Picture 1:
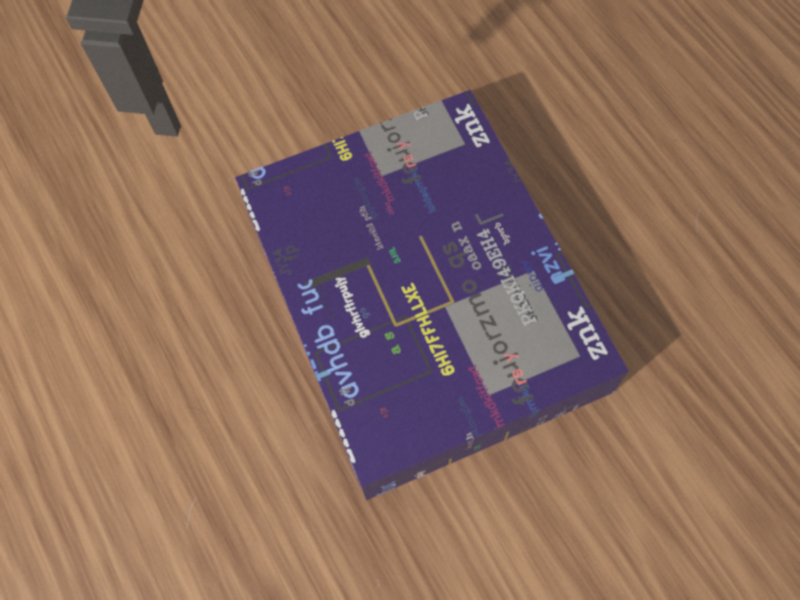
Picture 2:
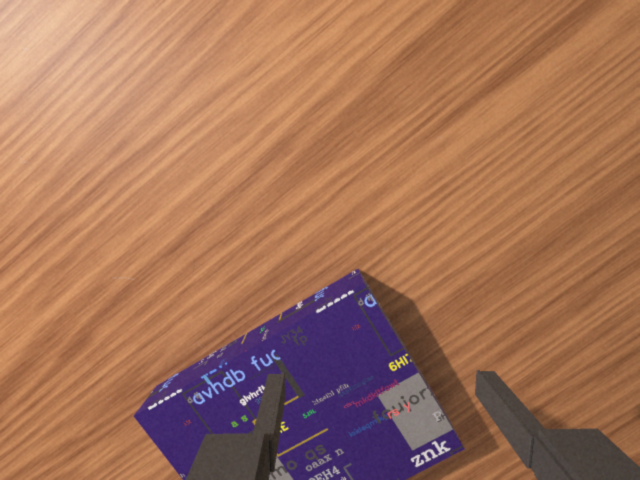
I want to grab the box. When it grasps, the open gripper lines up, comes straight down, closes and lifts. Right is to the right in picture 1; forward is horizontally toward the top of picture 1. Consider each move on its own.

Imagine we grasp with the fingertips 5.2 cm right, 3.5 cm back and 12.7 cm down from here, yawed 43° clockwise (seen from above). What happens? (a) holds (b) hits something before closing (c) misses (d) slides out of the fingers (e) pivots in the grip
b

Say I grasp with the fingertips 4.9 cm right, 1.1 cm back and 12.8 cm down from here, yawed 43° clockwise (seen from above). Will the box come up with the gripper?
No.

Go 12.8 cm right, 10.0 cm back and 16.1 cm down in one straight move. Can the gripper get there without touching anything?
No.

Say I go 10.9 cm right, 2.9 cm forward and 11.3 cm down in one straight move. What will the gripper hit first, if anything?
The box

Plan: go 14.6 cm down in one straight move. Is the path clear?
No
